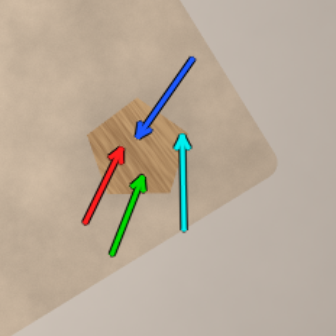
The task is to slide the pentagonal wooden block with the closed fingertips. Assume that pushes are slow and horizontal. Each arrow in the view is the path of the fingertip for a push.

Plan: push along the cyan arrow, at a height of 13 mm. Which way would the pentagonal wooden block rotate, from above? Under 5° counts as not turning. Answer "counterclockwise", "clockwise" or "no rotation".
counterclockwise
